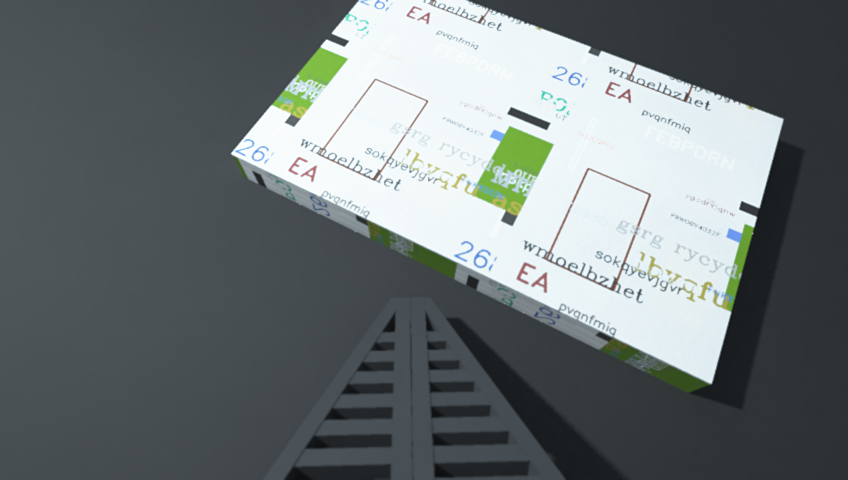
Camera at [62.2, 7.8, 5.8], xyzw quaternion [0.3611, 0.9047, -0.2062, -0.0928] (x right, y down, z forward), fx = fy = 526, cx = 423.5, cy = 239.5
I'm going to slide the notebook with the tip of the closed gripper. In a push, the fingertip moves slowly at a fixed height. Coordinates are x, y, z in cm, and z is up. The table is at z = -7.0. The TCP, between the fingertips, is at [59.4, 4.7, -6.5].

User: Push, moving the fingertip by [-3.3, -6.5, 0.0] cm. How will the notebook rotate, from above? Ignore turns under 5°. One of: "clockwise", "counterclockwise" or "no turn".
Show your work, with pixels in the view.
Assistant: The push goes from [410, 308] to [342, 86].
In the view, it goes mostly up.
The center of mass is at [512, 147].
The push's line passes left of the center of mass.
Pushing up, left of the center of mass, turns it clockwise.
Answer: clockwise
